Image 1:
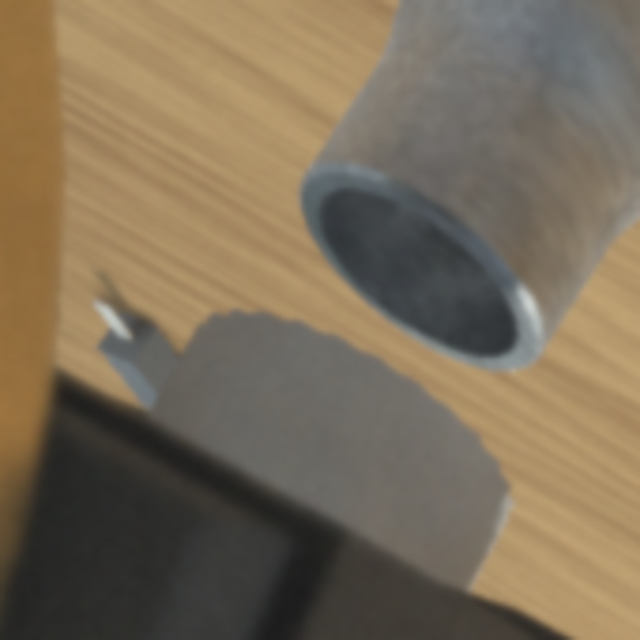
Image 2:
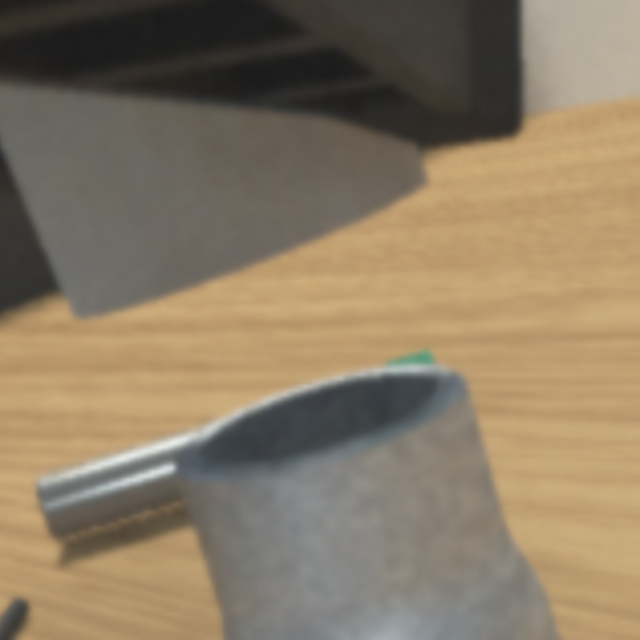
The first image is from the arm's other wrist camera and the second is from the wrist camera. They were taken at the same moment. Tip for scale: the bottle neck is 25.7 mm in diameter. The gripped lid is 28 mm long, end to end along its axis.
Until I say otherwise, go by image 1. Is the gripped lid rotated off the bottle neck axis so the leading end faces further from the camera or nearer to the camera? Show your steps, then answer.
Leading end at (353, 428)
10 mm back along its center line: (301, 525)
If it were straight, that would be at (293, 522)
The difference has a component of 1.7 px nearer to the camera
At about 2.8 px/mm, that's 1.7 / 2.8 = 0.6 mm
Its tail end leans asin(0.6 / 10) = 3° that way, so its leading end points further from the camera
Answer: further
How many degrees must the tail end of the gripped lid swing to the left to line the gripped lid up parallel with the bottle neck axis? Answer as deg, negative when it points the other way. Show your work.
Leading end at (353, 428)
10 mm back along its center line: (301, 525)
If it were straight, that would be at (293, 522)
The difference has a component of 8.8 px to the right
At about 11.68 px/mm, that's 8.8 / 11.68 = 0.8 mm
Its tail end leans asin(0.8 / 10) = 5° that way, so its leading end points to the left
Answer: +5
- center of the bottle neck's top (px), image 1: (418, 277)
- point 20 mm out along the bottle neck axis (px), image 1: (298, 461)
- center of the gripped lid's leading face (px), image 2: (251, 247)
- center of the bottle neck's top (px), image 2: (318, 416)
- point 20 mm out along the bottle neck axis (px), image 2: (249, 186)
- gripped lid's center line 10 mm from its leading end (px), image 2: (206, 133)
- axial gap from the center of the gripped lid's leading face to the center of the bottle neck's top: 14.9 mm
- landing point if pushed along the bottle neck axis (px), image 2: (301, 414)
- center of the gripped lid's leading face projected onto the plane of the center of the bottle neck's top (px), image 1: (441, 292)
